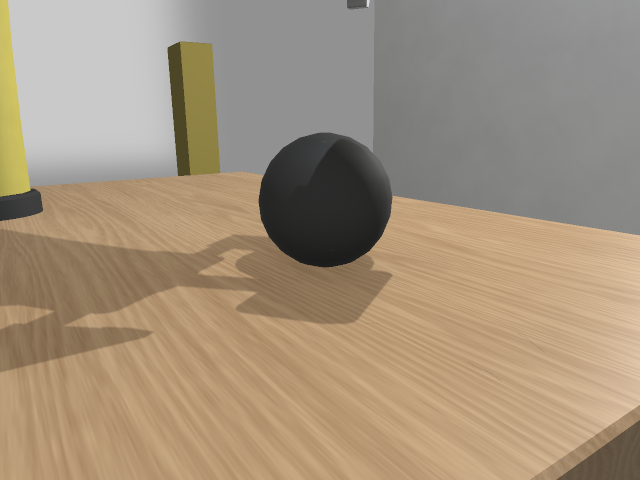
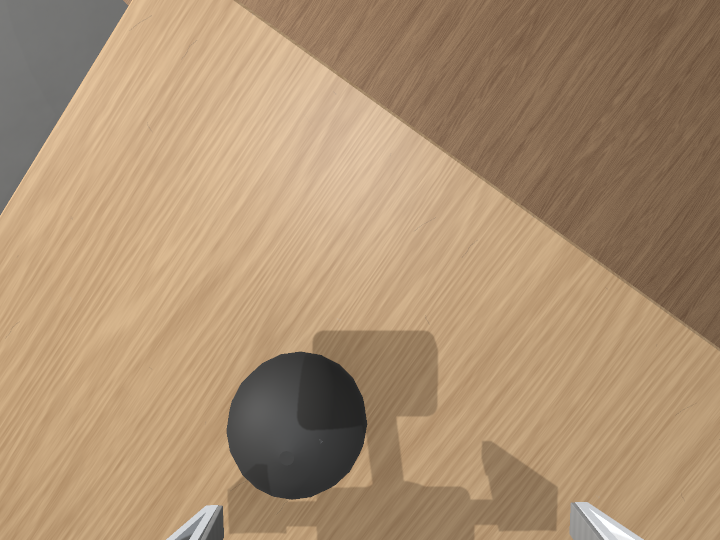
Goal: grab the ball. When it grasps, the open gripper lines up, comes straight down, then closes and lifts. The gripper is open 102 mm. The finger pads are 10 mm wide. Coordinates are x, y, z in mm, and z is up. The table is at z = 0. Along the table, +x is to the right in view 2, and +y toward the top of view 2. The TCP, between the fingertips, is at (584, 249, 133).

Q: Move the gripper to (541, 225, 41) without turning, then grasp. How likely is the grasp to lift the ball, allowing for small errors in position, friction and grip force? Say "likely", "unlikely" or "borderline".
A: likely

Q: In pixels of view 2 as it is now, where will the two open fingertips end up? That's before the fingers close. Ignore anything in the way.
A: (199, 441) and (396, 439)

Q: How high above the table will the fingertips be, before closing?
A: 41 mm

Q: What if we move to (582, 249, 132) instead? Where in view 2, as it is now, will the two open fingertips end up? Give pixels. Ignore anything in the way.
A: (219, 517) and (561, 514)

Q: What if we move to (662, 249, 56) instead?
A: (439, 410) and (654, 408)
